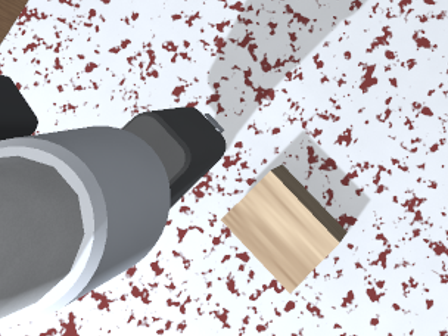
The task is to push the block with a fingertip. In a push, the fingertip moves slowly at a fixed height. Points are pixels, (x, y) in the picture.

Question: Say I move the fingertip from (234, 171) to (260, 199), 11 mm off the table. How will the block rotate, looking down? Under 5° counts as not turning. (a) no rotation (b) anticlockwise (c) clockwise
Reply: a
